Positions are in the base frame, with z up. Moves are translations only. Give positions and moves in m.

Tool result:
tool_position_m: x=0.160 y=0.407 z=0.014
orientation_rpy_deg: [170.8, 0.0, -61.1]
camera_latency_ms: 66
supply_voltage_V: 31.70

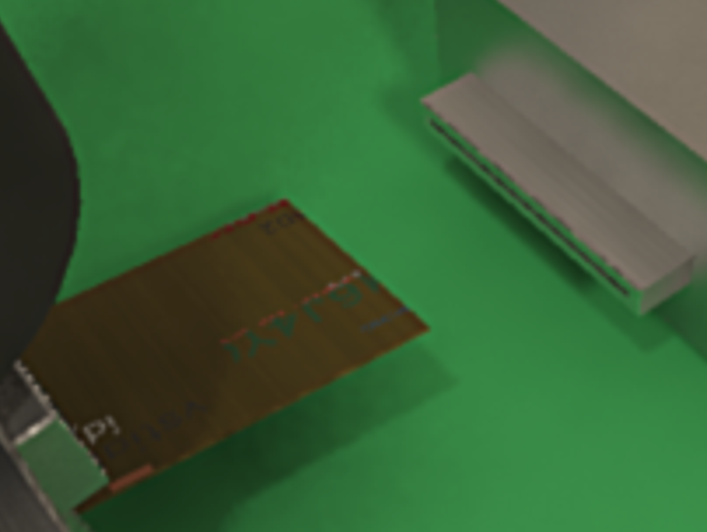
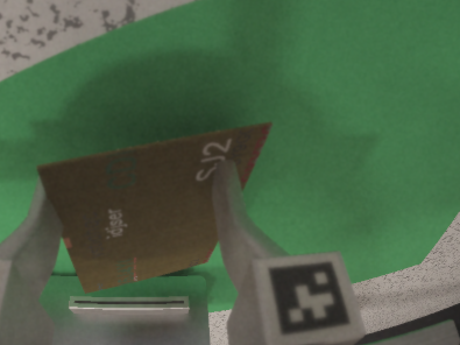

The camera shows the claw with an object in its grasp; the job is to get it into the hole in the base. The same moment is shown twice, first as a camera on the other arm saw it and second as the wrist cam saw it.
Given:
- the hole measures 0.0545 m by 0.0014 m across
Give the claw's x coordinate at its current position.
0.160 m
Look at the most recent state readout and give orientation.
[170.8, 0.0, -61.1]
